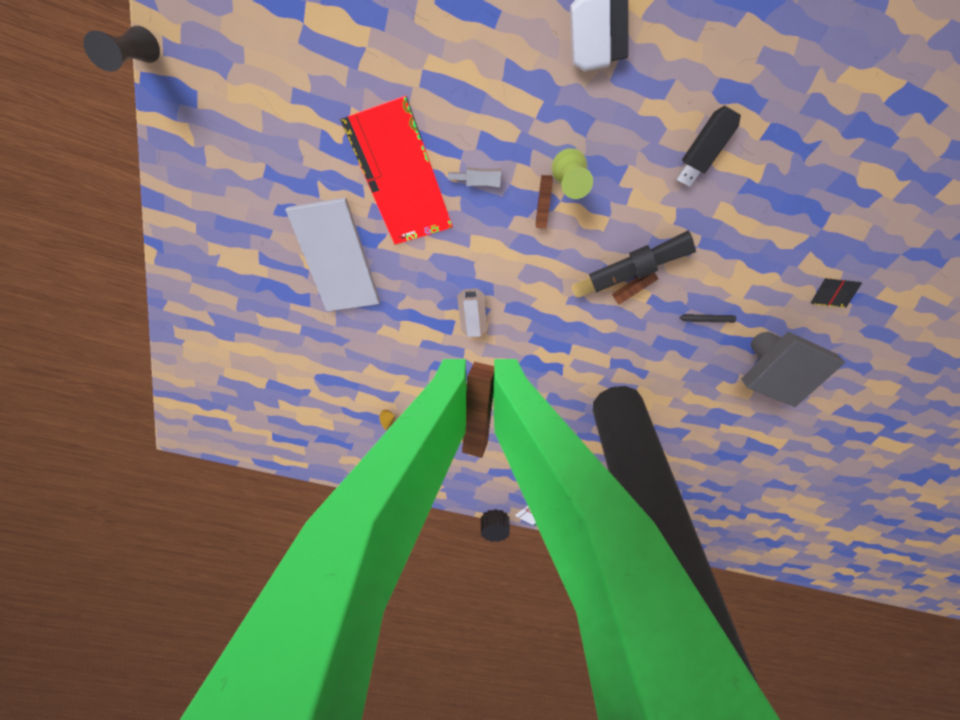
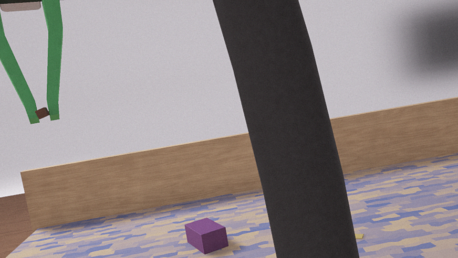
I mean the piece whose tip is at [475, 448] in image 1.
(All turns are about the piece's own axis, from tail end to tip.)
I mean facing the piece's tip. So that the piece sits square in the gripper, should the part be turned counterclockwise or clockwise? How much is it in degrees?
Clockwise, 16°
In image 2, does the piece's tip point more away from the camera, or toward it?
Toward
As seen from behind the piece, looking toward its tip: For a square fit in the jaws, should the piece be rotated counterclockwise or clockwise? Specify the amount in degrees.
Counterclockwise, 16°
